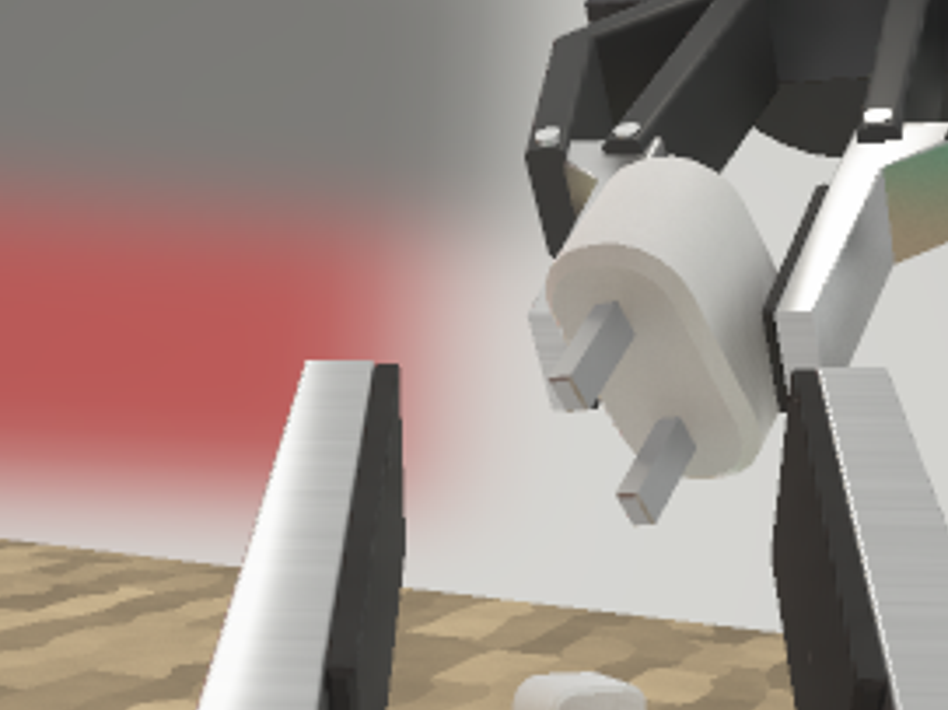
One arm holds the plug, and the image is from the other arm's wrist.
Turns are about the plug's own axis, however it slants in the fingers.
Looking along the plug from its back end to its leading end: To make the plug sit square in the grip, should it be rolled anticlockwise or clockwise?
Anticlockwise
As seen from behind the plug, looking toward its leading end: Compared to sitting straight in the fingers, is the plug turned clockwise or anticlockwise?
Clockwise
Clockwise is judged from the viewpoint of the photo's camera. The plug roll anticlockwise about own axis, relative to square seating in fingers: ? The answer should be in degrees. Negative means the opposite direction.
14
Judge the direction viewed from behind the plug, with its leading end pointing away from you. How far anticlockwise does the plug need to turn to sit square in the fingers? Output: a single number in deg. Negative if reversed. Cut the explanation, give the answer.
14
